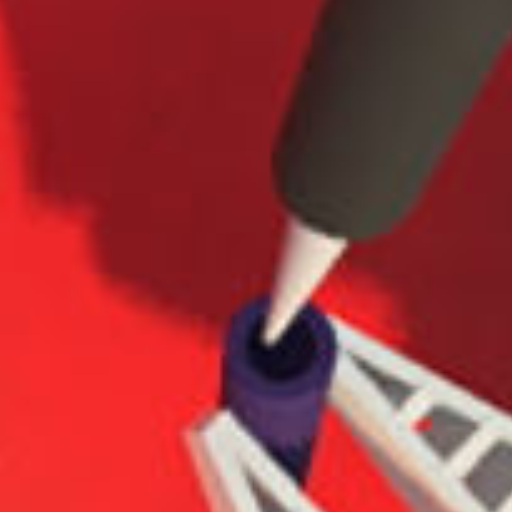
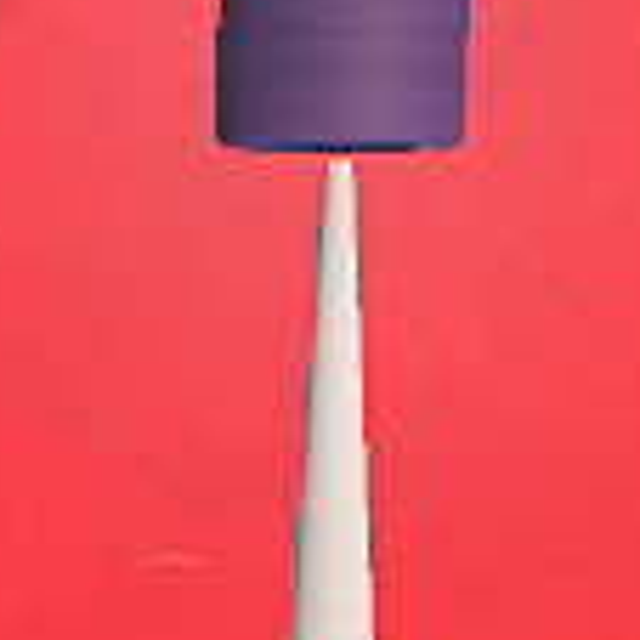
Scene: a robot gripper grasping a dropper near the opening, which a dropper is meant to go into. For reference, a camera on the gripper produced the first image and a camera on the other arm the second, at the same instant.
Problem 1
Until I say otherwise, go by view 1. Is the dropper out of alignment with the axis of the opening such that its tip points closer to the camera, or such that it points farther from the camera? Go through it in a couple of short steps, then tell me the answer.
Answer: Tip at (269,335)
50 mm back along its center line: (336,189)
If it were straight, that would be at (296,156)
The difference has a component of 24.9 px closer to the camera
At about 9.52 px/mm, that's 24.9 / 9.52 = 2.6 mm
Its rear end leans asin(2.6 / 50) = 3° that way, so its tip points farther from the camera
Answer: Farther
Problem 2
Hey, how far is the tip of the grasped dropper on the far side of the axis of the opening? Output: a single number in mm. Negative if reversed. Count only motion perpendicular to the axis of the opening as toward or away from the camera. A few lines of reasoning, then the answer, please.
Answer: View 1: tip at (269,335), opening at (281,346)
View 2: tip at (337,162), opening at (339,148)
Let g be the gap along the axis, d the offset away from view 1's camera, and s the offset to the right in view 1
s ≈ -1.6 mm
In view 1 it looks 1.1 mm out along the axis: 0.35 g + 0.94 d + 0.01 s = 1.1
In view 2 it looks 0.8 mm out along the axis: 1.0 g + 0.02 d - 0.04 s = 0.8
Solving: g = 0.7 mm, d = 0.9 mm
Answer: 0.9
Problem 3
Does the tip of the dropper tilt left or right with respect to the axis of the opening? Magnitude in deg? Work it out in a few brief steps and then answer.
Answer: Tip at (269,335)
50 mm back along its center line: (336,189)
If it were straight, that would be at (296,156)
The difference has a component of 44.6 px right
At about 10.18 px/mm, that's 44.6 / 10.18 = 4.4 mm
Its rear end leans asin(4.4 / 50) = 5° that way, so its tip points left
Answer: Left, 5 degrees
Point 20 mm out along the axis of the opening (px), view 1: (291,286)
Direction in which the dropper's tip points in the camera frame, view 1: [-0.11, 0.15, 0.98]
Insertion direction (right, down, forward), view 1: [-0.03, 0.21, 0.98]
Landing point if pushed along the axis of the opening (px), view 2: (337,149)
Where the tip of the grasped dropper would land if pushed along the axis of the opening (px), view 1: (269,337)
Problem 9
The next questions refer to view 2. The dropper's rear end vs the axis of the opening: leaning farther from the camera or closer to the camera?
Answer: Closer
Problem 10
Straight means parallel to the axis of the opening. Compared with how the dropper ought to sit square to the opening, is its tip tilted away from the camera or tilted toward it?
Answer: Away from the camera
